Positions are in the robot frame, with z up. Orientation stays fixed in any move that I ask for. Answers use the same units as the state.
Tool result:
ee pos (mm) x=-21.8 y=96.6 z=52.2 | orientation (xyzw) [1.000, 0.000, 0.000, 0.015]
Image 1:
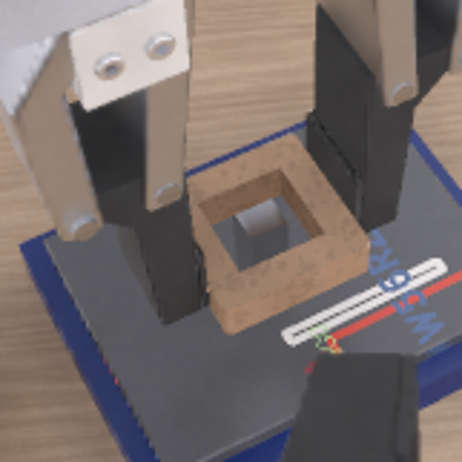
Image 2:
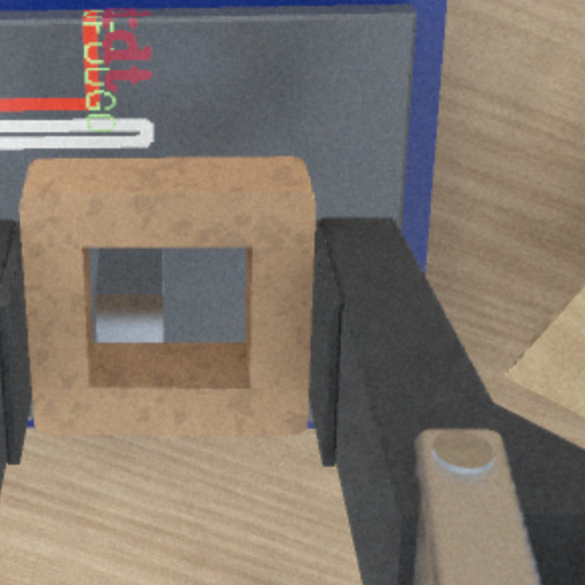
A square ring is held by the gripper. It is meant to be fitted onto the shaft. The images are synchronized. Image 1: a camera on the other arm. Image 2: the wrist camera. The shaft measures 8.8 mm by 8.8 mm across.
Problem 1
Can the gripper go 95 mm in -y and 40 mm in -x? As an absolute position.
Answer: x=-61.8 y=1.6 z=52.2
